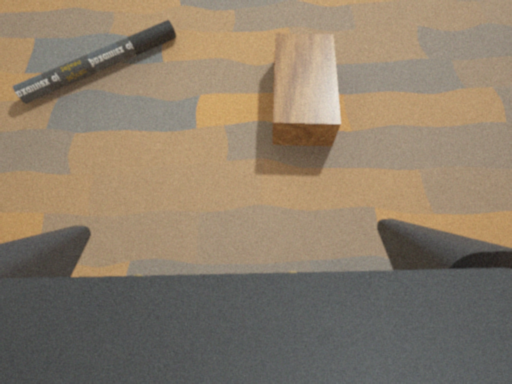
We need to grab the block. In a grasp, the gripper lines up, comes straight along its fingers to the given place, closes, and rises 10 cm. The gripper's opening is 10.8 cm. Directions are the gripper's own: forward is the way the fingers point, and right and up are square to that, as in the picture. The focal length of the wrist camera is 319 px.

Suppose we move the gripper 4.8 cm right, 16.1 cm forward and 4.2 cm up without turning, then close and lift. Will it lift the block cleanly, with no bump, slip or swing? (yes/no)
yes

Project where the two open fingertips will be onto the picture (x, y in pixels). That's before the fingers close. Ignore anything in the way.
(234, 71) and (374, 67)
